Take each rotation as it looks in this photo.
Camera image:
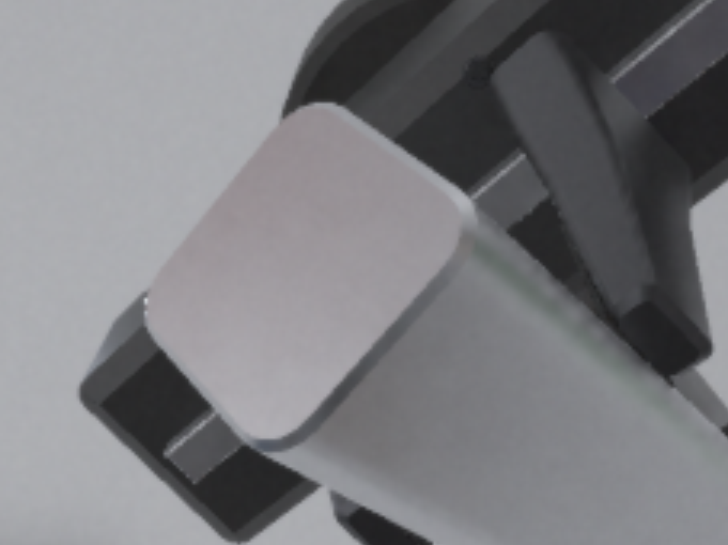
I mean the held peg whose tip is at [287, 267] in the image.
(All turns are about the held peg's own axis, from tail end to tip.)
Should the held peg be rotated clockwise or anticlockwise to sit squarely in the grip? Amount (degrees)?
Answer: Clockwise, 14°
